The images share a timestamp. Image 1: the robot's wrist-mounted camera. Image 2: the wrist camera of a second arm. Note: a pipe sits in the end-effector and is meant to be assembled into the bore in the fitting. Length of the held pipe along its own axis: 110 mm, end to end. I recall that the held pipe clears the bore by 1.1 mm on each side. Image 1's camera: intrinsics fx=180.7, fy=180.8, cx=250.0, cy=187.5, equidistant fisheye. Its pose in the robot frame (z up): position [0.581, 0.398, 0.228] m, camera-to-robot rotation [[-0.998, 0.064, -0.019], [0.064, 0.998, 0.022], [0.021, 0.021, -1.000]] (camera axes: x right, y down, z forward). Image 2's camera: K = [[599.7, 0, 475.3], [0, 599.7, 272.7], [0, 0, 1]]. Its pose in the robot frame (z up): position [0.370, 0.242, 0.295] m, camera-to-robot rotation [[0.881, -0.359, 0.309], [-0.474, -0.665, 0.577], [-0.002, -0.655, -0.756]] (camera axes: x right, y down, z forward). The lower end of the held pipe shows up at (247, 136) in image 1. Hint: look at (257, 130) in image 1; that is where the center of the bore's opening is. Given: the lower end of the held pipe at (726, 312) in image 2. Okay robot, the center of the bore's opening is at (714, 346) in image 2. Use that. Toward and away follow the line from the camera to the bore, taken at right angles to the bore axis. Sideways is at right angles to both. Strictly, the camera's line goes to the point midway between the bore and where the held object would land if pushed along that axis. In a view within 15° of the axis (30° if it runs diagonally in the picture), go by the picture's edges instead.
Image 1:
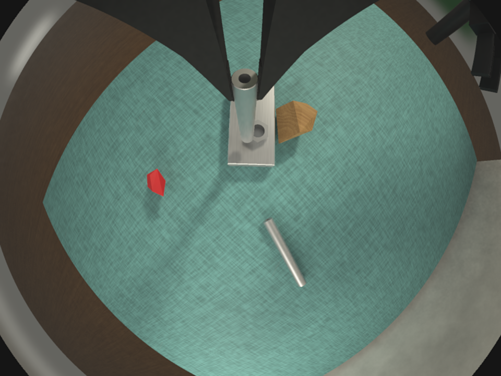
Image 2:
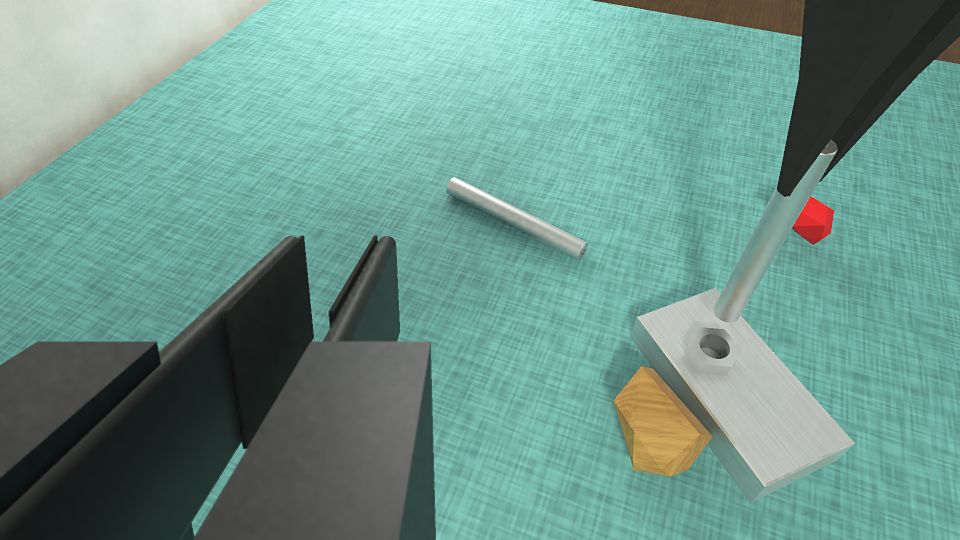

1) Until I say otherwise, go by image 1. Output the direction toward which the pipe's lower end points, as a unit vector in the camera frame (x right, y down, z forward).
[-0.01, -0.01, 1.00]

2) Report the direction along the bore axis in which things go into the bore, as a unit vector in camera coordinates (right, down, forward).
[-0.02, -0.02, 1.00]

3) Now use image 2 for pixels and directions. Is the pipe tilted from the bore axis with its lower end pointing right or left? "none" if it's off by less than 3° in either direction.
none

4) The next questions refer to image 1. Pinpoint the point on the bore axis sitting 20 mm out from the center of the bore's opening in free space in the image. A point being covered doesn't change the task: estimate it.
(259, 125)

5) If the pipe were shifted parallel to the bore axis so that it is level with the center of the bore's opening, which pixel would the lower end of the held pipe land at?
(247, 139)

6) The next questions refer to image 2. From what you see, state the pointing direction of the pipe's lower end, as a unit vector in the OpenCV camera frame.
[-0.02, 0.65, 0.76]

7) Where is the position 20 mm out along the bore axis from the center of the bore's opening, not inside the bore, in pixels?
(726, 324)

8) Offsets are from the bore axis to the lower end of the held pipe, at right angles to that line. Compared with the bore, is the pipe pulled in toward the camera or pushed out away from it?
Pushed out

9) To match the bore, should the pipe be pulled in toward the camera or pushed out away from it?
Pulled in

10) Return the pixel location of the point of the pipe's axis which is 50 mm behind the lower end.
(762, 247)

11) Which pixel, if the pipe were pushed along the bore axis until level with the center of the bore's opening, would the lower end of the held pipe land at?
(720, 324)

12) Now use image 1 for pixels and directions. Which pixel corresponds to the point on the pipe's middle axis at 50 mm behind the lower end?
(246, 120)
